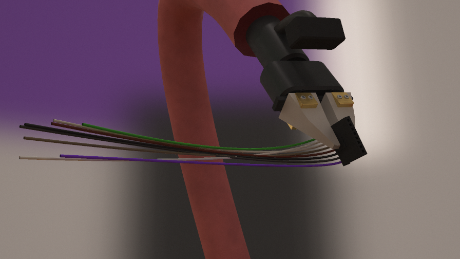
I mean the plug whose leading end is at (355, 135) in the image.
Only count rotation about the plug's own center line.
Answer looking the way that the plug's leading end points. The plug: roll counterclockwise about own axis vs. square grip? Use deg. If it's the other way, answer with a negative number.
-14
